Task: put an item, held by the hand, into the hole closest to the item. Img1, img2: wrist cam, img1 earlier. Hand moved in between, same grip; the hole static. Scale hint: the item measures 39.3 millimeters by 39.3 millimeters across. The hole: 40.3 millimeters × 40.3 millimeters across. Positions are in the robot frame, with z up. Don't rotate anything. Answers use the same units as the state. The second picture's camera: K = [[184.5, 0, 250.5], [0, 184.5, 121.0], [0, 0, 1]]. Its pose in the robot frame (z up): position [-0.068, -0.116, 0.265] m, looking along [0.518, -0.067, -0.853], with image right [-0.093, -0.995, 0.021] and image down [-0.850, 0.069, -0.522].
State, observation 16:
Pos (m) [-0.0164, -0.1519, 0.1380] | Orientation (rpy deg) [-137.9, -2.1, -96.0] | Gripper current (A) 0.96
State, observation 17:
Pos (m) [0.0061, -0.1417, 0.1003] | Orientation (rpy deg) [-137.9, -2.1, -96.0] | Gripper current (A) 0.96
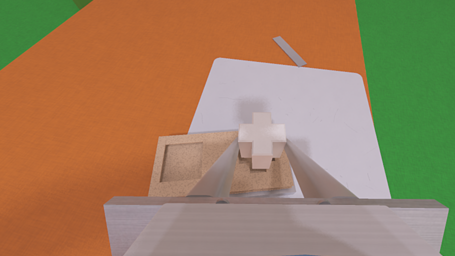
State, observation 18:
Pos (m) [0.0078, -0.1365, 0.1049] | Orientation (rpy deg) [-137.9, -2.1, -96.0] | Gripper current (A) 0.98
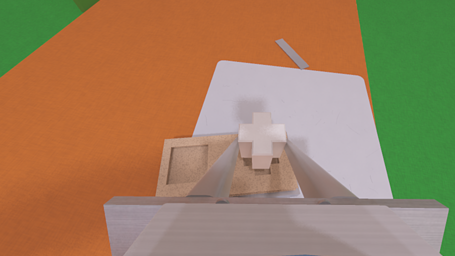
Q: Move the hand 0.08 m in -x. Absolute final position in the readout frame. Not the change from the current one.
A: [-0.0722, -0.1365, 0.1049]
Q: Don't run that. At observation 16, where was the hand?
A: [-0.0164, -0.1519, 0.1380]
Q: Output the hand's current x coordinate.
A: 0.0078 m
